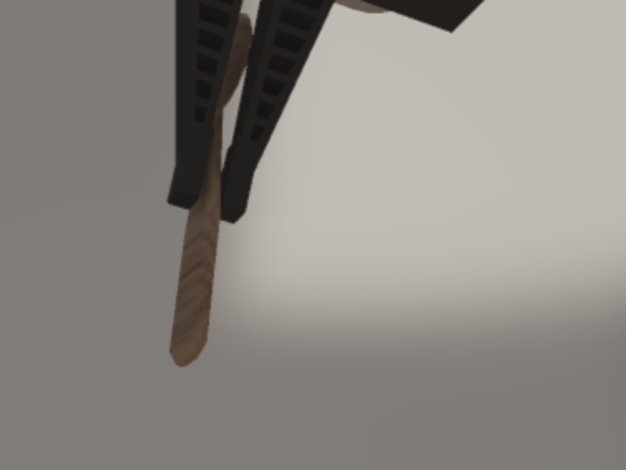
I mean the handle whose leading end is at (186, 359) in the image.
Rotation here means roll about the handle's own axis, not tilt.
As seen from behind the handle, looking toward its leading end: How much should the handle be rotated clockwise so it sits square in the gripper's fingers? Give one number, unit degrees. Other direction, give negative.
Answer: 18
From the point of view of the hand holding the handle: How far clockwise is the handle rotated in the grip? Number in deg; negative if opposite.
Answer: -18
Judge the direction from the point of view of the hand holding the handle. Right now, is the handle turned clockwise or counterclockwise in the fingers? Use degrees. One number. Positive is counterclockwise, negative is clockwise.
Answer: 18
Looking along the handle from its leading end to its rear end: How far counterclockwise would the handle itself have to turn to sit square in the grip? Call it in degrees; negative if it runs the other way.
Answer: 18
